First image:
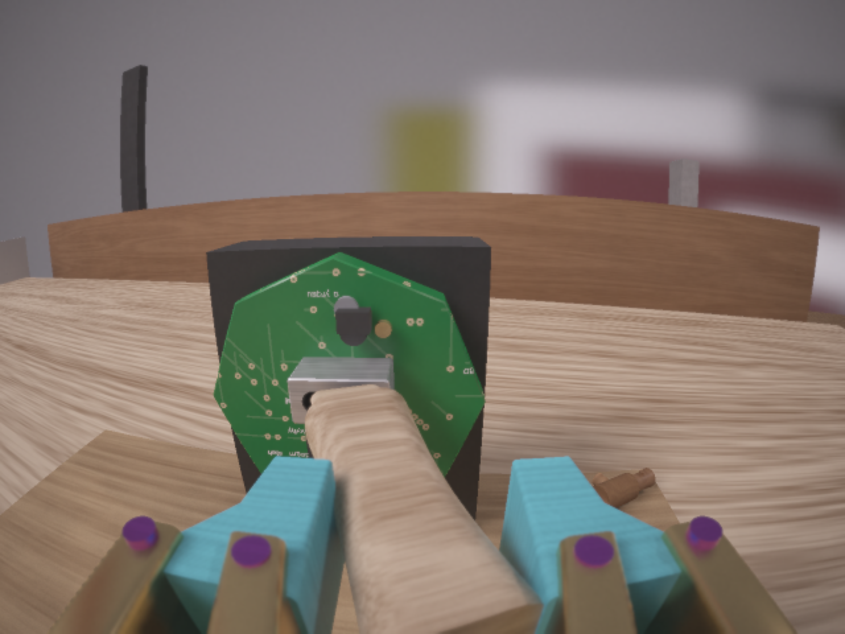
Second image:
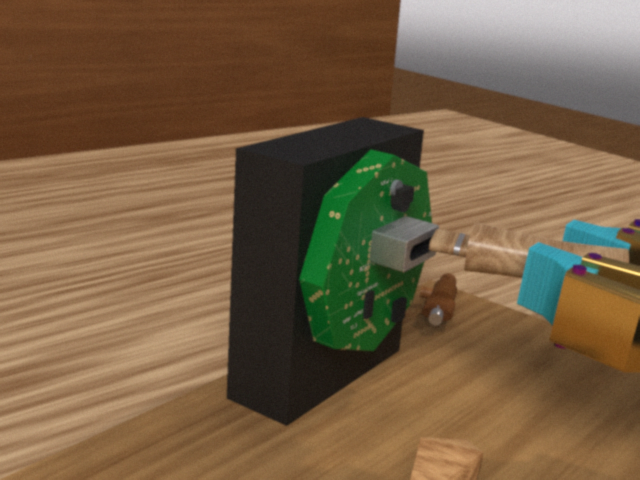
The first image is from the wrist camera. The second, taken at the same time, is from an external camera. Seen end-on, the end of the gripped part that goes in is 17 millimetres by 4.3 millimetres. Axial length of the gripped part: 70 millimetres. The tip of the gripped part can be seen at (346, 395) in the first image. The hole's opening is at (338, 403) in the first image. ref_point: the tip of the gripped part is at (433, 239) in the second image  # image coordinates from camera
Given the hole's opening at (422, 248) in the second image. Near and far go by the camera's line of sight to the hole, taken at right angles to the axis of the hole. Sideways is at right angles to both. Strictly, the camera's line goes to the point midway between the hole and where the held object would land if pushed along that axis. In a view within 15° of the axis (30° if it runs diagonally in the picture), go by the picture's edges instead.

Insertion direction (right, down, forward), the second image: [-0.81, -0.25, 0.53]

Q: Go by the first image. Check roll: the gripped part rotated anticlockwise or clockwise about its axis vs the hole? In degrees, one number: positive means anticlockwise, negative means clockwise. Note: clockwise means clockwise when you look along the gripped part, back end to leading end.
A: 0

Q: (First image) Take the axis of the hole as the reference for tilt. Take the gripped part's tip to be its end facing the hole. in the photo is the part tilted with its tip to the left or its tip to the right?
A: left
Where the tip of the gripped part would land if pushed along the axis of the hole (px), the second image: (426, 237)

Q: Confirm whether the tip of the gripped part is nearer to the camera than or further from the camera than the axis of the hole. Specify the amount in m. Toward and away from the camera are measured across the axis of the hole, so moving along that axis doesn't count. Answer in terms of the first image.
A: Nearer, 0.0044 m
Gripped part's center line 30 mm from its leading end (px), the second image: (512, 254)
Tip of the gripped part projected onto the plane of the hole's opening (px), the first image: (347, 390)
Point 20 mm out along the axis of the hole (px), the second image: (469, 262)
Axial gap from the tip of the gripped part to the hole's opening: 0.0028 m
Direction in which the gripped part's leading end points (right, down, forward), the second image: [-0.96, -0.18, 0.23]

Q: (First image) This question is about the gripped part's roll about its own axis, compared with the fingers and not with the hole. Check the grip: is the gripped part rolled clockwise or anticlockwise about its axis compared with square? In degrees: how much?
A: 0 deg

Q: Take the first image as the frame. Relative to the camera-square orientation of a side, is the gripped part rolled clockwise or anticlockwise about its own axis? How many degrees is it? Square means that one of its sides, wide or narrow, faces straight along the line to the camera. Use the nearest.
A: Clockwise, 15 deg
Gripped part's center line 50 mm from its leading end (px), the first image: (410, 546)
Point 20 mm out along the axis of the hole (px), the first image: (322, 447)
